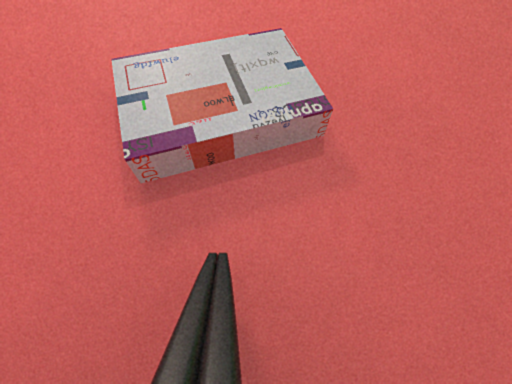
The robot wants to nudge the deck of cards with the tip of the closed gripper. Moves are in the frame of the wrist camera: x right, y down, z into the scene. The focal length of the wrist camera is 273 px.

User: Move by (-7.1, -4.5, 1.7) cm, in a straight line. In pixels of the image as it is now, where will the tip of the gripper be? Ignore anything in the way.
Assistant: (40, 136)

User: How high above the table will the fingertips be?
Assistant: 1.6 cm

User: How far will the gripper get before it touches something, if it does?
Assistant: All the way

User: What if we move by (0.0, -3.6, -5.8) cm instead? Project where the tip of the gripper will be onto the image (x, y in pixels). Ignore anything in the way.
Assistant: (149, 77)

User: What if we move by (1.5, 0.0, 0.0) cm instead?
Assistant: (264, 264)

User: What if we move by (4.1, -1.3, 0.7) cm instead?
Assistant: (338, 221)

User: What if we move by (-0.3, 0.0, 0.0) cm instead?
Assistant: (209, 264)
